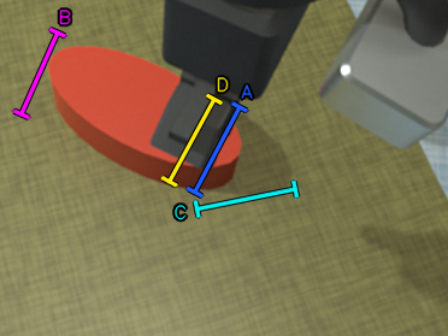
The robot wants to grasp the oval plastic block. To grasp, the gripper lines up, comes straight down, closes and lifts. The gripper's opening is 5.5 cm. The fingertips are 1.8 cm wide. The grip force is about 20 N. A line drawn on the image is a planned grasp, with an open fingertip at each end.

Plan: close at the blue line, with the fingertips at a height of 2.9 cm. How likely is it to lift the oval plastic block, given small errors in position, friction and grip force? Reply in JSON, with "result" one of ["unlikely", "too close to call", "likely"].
{"result": "likely"}
